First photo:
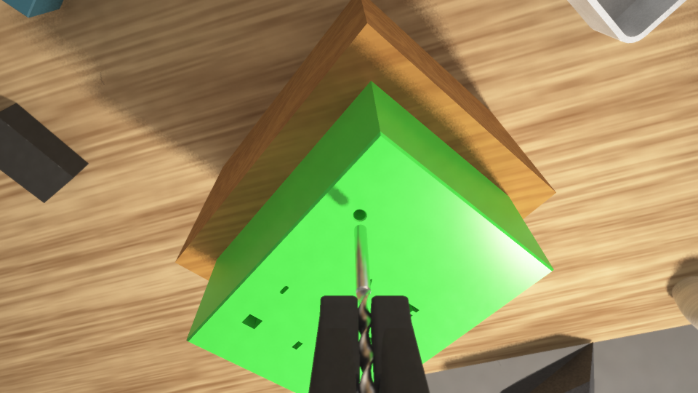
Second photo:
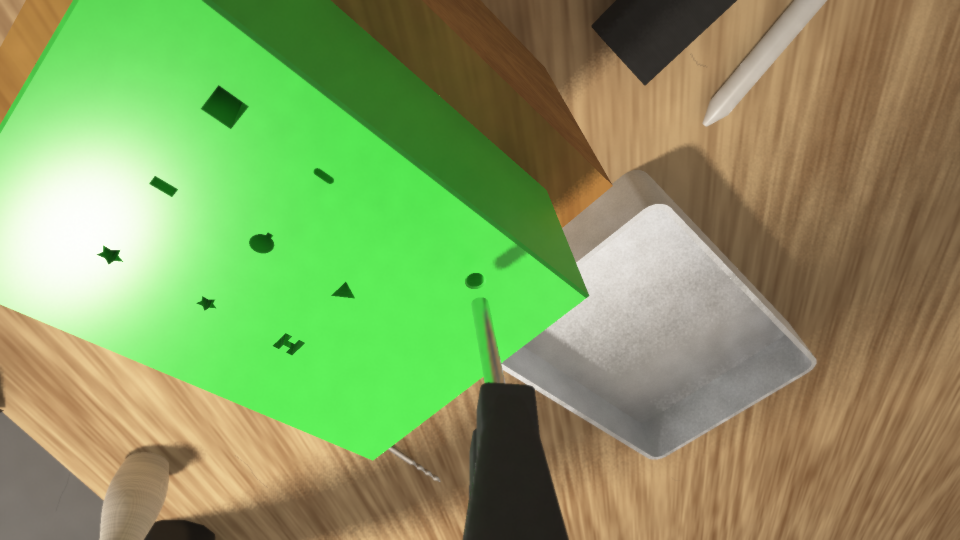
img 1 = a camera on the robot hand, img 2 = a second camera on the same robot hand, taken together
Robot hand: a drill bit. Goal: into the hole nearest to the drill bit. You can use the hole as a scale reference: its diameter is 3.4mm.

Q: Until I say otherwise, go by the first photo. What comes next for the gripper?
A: It's lined up and straight, so guide it straight in.
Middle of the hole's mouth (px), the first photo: (359, 215)
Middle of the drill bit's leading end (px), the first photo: (360, 229)
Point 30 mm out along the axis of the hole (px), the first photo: (364, 297)
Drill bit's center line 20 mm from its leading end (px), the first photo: (363, 284)
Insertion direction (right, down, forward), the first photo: [-0.01, -0.52, 0.85]
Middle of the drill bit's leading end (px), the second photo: (479, 302)
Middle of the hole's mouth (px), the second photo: (475, 280)
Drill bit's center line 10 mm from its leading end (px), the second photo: (487, 342)
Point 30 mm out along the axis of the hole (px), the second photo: (499, 409)
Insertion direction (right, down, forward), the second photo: [-0.13, -0.63, 0.77]
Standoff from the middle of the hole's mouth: 6.1 mm
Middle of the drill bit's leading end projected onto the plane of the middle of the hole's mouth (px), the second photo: (475, 281)
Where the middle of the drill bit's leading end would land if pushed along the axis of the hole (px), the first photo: (359, 215)
